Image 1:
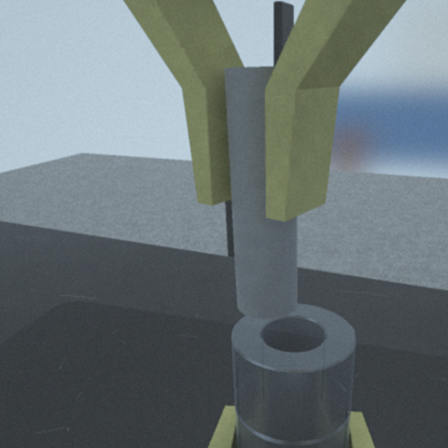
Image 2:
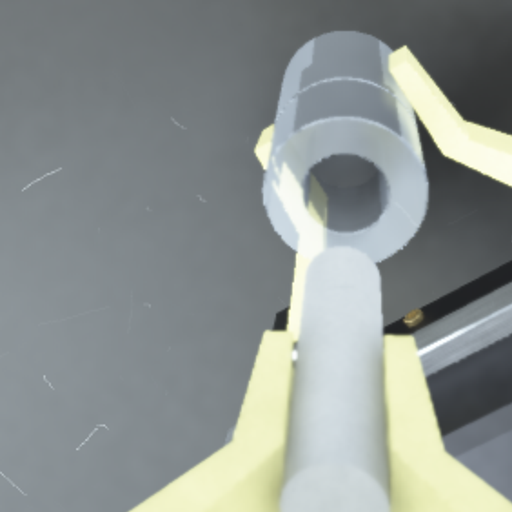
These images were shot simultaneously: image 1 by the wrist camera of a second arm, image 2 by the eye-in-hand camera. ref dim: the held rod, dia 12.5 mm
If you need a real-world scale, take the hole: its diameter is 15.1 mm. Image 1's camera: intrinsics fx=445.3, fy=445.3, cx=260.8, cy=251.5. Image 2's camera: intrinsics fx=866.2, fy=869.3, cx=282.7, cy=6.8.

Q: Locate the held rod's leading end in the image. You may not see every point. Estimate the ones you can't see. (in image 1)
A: (267, 303)
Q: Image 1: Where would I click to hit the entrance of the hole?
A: (293, 332)
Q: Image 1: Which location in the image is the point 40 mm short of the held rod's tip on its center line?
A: (261, 103)
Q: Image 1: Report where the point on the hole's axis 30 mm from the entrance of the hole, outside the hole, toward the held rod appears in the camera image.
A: (294, 209)
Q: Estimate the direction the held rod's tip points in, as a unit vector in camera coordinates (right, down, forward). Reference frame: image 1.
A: [0.03, 0.93, 0.37]
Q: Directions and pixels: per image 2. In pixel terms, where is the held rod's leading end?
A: (342, 280)
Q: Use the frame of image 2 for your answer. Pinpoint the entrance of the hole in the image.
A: (345, 195)
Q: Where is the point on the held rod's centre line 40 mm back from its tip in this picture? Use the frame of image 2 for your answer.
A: (335, 468)
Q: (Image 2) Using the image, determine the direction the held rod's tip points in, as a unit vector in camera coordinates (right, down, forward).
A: [0.08, -0.26, 0.96]
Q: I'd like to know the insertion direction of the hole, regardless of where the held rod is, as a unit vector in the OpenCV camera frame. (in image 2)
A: [0.07, -0.26, 0.96]
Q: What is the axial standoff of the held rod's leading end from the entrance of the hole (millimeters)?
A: 12 mm
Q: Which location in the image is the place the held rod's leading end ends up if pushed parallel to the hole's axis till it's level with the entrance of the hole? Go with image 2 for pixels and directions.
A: (342, 243)
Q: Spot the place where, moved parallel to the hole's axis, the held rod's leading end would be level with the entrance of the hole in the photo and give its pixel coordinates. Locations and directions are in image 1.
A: (267, 350)
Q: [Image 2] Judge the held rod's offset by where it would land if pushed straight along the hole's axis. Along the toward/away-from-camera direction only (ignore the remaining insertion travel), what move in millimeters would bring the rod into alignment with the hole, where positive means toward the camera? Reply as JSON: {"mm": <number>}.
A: {"mm": 9}
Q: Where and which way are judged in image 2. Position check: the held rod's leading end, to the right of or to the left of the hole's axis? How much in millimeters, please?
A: 0 mm
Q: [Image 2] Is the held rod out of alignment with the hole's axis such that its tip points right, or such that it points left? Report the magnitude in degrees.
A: Right, 1 deg
